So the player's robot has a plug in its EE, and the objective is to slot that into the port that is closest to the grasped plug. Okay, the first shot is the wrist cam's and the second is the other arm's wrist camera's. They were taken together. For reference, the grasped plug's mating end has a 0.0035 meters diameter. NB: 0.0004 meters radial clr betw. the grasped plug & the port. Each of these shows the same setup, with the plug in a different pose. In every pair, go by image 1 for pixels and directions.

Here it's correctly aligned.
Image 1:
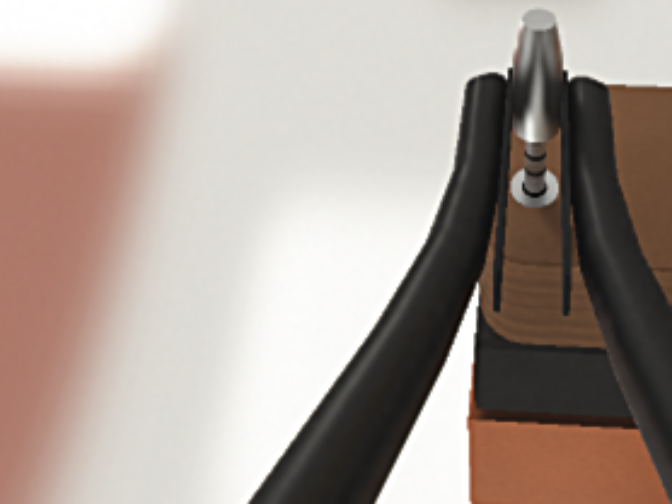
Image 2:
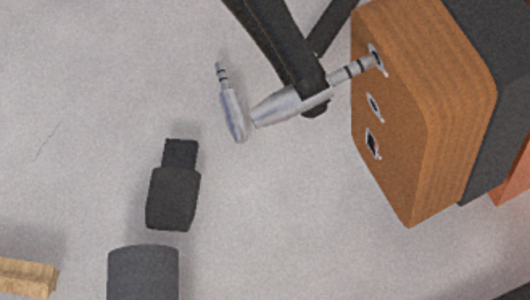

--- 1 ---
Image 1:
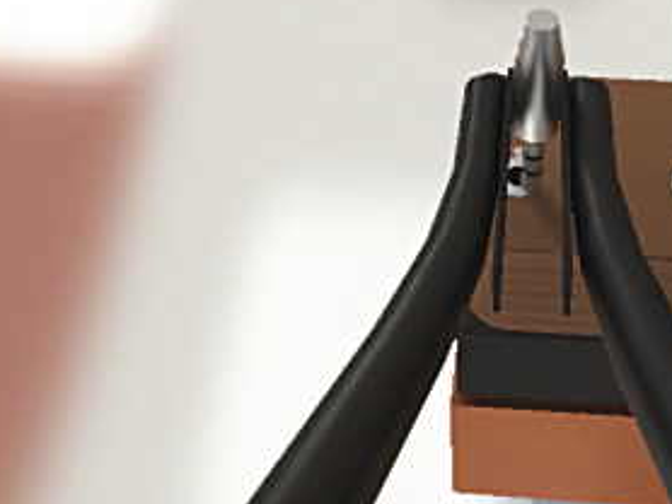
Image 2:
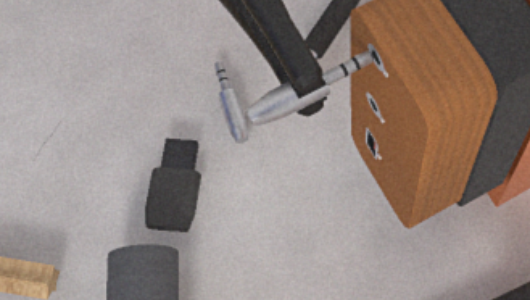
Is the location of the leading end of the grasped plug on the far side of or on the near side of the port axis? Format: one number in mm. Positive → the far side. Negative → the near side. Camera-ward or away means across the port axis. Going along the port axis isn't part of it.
-2.0
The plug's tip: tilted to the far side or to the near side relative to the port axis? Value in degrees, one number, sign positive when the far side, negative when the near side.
0
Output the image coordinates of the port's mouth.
x=518, y=176
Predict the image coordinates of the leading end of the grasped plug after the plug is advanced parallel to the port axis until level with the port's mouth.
x=531, y=187

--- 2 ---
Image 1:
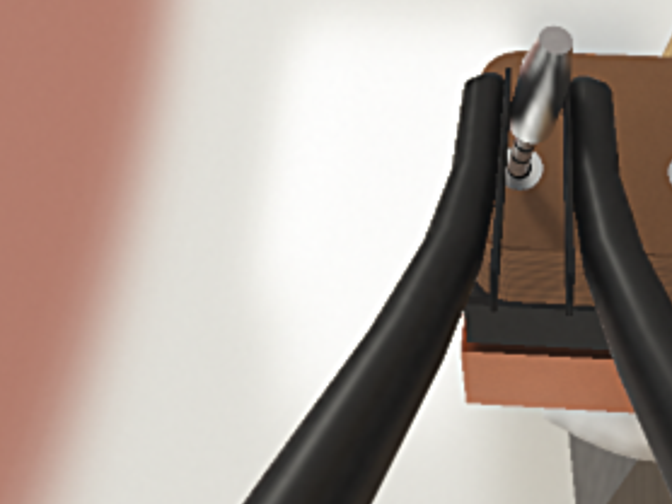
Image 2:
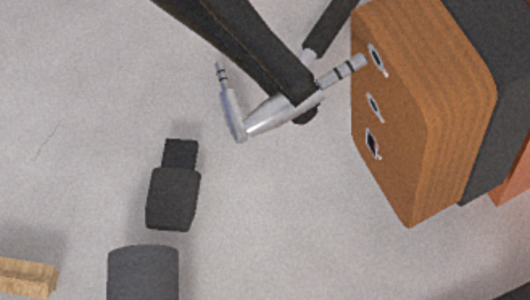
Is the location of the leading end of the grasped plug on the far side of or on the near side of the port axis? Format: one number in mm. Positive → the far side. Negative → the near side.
-1.3
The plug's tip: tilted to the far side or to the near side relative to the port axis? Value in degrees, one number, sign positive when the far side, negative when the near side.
0
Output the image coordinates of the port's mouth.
x=519, y=168
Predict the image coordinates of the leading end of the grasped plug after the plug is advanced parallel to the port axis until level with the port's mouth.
x=517, y=175

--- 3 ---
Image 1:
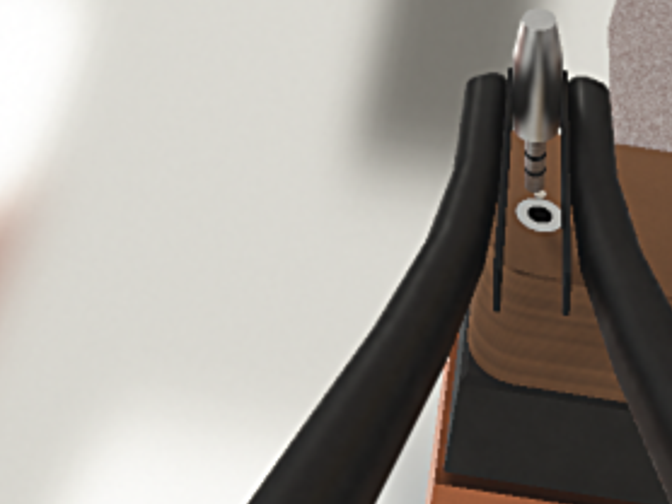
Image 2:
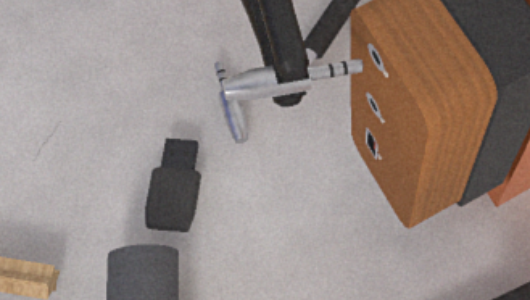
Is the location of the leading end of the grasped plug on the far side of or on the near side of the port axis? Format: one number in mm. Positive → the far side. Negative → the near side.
0.5
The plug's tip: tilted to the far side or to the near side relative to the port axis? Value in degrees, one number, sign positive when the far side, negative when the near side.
15
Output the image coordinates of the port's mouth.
x=540, y=214
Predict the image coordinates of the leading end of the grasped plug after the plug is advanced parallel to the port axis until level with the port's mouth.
x=530, y=210
